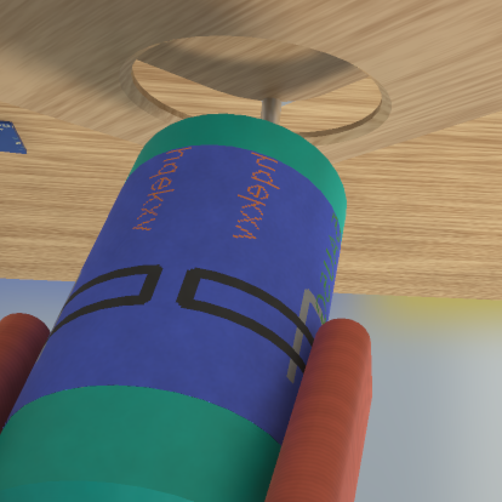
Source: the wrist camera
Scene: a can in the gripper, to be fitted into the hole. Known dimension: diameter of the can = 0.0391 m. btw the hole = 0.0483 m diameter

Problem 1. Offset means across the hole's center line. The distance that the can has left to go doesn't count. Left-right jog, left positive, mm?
-0.9 mm
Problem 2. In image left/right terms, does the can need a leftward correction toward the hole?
No
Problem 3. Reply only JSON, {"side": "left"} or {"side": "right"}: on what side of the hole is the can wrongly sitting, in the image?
{"side": "left"}
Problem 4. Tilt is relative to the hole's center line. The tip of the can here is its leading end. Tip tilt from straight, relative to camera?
29° away from the camera.
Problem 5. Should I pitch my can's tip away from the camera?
No.
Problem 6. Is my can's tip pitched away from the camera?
Yes.
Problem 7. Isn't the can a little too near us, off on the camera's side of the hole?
Yes
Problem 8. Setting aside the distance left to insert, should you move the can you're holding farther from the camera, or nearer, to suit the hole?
Farther
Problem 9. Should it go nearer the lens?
No
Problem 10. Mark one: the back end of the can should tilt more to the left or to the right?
right
